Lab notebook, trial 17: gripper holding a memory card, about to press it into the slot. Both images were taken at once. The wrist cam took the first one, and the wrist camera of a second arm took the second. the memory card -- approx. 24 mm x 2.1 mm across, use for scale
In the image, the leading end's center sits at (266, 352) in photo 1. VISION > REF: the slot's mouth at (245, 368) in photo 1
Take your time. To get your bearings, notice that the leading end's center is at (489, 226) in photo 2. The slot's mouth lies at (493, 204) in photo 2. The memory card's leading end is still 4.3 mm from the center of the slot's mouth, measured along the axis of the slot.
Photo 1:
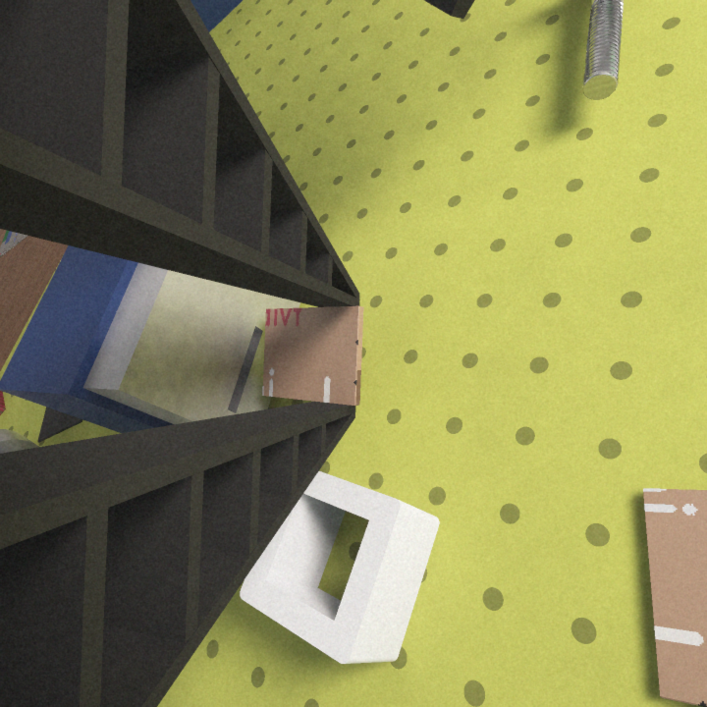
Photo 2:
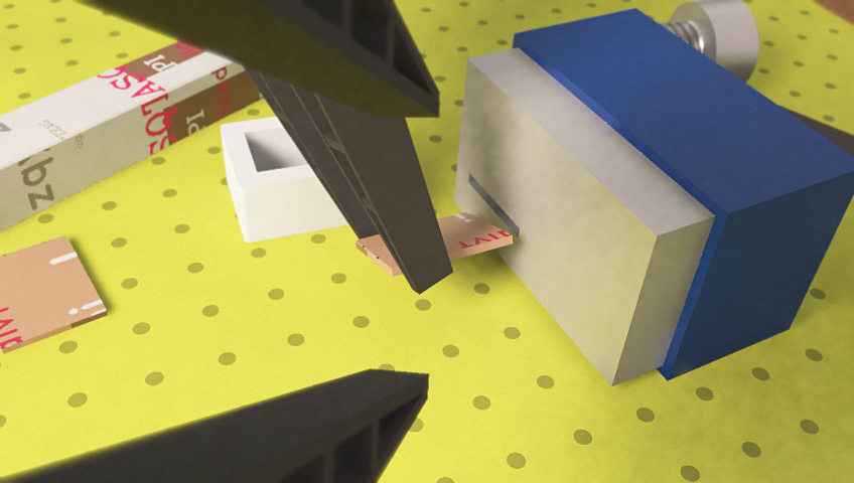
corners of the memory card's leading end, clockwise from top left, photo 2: (467, 211), (512, 235), (513, 243), (468, 218)
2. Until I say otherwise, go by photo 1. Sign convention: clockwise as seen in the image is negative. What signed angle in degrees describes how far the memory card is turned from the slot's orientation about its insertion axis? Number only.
23
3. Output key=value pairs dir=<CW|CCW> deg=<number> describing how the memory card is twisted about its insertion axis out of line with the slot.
dir=CCW deg=23
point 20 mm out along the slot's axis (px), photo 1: (300, 369)
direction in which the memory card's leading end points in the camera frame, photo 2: [0.90, -0.24, 0.35]
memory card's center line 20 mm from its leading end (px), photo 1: (321, 354)
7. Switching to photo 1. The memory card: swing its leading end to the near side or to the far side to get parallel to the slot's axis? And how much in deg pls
1° to the near side
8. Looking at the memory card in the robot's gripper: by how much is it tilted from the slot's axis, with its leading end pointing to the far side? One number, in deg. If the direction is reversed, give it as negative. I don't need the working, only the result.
1
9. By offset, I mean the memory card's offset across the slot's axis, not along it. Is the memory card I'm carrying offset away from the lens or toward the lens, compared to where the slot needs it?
It's offset away from the lens.
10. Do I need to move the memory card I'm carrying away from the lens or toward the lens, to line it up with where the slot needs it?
I need to move it toward the lens.
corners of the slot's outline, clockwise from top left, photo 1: (255, 325), (263, 330), (235, 413), (227, 409)
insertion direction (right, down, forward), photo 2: [0.88, -0.27, 0.38]
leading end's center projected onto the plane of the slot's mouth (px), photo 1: (255, 352)
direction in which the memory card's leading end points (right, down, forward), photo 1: [-0.81, -0.03, 0.59]
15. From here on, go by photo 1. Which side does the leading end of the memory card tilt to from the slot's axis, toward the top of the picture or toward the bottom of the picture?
up
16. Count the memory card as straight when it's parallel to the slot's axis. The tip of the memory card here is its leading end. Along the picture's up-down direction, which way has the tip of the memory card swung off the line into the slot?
Upward
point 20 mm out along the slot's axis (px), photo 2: (424, 225)
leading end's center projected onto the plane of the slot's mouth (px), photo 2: (503, 222)
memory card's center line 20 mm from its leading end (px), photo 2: (417, 245)
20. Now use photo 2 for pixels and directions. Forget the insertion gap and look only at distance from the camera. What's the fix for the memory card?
Move it away from the camera.
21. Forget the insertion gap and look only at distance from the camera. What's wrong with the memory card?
Too close to the camera.
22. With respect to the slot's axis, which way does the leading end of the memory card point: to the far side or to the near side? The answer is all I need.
near side
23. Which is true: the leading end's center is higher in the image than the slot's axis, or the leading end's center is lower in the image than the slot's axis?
lower
